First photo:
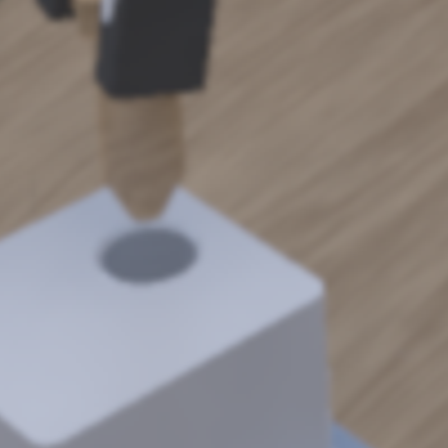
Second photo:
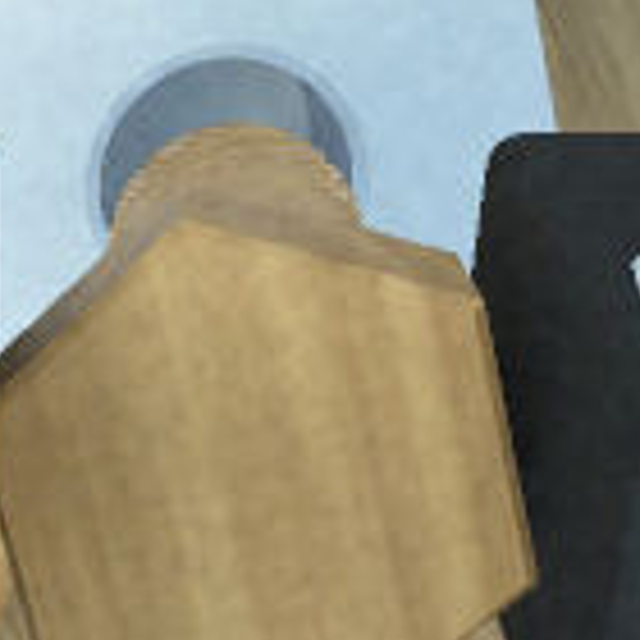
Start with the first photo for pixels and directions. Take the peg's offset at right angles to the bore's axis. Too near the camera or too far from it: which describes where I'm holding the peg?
Too near the camera.
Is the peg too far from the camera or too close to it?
Too close to the camera, by 0.7 mm.
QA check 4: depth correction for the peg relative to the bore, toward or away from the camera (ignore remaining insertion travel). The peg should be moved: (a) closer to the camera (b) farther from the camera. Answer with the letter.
b
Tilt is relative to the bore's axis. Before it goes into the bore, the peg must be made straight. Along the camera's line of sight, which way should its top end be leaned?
Away from the camera
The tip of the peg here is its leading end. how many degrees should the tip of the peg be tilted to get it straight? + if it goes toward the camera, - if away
+5.3°
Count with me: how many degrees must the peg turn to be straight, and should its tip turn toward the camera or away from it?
5.3 degrees, toward the camera.
